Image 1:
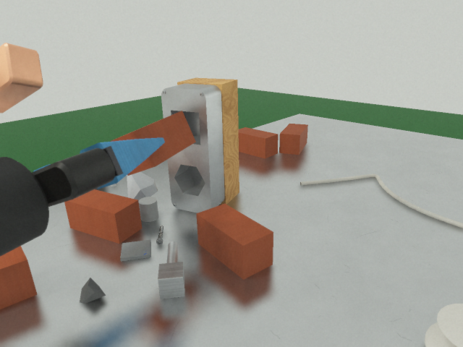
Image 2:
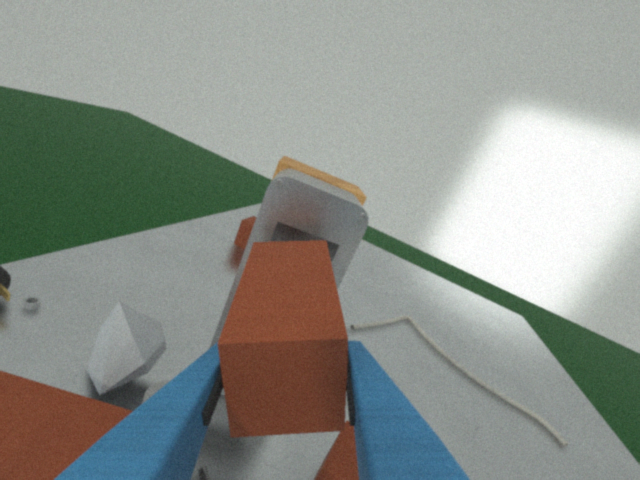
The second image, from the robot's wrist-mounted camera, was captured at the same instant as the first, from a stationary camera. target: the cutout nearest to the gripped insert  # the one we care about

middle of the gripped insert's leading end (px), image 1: (176, 131)
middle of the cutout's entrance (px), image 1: (185, 127)
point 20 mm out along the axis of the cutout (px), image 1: (176, 131)
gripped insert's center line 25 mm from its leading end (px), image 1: (165, 137)
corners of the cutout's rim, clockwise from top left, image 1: (170, 110), (198, 112), (200, 144), (173, 141)
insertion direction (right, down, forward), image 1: [0.43, -0.36, 0.83]
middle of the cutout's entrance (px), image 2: (297, 262)
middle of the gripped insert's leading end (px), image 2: (291, 273)
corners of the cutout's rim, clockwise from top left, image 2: (277, 221), (339, 245), (315, 299), (255, 278)
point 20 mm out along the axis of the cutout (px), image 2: (295, 275)
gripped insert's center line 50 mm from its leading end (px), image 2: (289, 325)
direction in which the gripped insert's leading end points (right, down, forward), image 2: [-0.06, -0.36, 0.93]
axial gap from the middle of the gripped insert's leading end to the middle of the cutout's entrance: 17.4 mm
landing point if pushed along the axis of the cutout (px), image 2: (293, 261)
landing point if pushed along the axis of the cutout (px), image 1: (184, 128)
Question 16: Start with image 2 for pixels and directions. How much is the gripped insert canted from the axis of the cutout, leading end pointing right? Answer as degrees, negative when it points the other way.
-2
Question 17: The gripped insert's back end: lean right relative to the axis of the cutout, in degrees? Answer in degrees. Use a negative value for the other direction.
2
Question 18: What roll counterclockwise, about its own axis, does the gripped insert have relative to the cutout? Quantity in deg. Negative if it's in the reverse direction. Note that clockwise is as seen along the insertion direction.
23
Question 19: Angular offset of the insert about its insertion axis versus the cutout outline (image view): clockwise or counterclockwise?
counterclockwise
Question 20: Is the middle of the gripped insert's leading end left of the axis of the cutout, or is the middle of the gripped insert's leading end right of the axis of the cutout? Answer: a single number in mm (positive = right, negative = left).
-2.7
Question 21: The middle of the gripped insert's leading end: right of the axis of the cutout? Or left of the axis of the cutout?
left
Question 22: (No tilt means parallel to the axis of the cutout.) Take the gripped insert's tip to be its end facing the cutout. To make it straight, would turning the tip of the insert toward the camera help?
No
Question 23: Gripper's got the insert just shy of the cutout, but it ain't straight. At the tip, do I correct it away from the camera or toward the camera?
Away
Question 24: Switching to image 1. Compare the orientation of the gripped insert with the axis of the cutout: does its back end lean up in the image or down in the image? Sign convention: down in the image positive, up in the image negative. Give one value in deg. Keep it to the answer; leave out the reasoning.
2
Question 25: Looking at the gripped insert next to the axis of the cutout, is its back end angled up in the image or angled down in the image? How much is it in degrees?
down, 2 degrees
